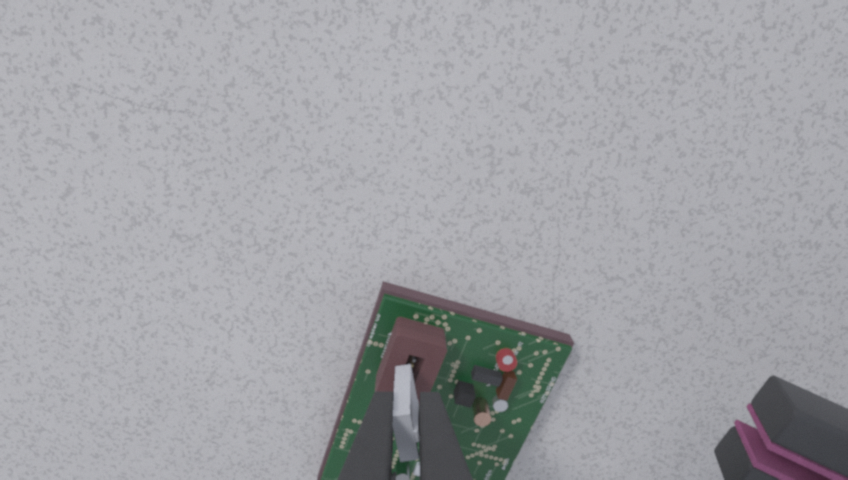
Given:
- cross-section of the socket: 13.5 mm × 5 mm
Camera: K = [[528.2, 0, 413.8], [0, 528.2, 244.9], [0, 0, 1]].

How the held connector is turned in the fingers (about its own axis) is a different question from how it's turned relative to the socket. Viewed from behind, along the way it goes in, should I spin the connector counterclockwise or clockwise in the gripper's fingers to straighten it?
clockwise
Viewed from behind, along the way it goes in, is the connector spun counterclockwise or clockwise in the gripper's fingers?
counterclockwise
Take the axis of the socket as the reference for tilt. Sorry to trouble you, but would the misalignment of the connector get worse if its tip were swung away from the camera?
Yes
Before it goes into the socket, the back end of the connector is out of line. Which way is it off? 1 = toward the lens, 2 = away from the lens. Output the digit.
1
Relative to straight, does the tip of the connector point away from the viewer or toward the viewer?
away
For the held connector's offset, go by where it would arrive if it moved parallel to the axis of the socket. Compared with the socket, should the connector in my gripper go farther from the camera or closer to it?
It should go closer to the camera.
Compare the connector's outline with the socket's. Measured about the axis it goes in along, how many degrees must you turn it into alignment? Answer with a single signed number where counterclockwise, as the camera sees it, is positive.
-27 degrees
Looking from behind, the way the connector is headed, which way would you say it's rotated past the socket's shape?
Counterclockwise.
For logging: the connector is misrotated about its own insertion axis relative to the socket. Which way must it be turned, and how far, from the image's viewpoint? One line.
clockwise 27 degrees
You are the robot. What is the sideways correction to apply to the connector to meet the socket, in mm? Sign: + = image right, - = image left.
+1.0 mm
